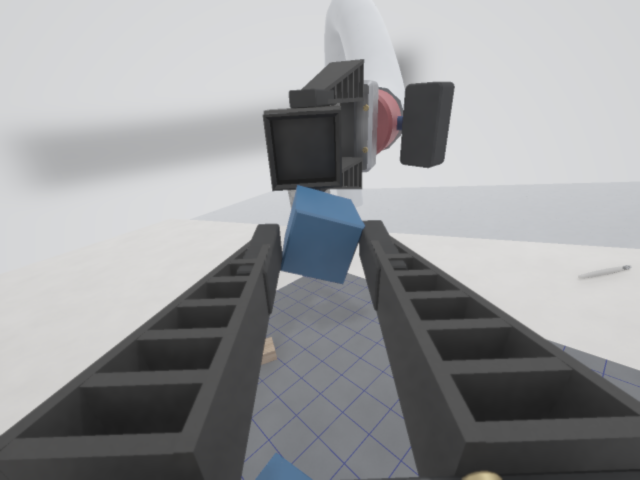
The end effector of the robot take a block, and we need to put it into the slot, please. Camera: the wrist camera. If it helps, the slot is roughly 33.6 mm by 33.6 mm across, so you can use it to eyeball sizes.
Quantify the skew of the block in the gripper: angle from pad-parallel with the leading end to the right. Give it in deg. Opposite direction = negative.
-2
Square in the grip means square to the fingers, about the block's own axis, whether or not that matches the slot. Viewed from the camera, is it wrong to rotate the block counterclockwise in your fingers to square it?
No
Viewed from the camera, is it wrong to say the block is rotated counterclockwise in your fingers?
Yes
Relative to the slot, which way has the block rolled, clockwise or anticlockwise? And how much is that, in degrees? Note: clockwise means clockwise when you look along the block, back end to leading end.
19° clockwise
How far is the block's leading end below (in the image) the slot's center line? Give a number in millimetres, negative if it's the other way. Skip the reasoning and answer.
29.4
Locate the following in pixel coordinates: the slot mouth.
[304, 153]
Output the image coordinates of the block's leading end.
[317, 217]
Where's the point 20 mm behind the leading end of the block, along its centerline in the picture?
[318, 232]
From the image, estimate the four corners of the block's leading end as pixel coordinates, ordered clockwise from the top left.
[298, 186], [348, 200], [333, 244], [286, 233]
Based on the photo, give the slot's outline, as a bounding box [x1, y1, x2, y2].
[269, 116, 337, 185]
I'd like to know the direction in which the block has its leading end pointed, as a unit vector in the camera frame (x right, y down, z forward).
[-0.05, -0.42, 0.90]
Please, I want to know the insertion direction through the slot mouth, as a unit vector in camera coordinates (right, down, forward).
[-0.03, -0.44, 0.90]
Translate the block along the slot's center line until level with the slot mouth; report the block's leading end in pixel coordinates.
[316, 205]
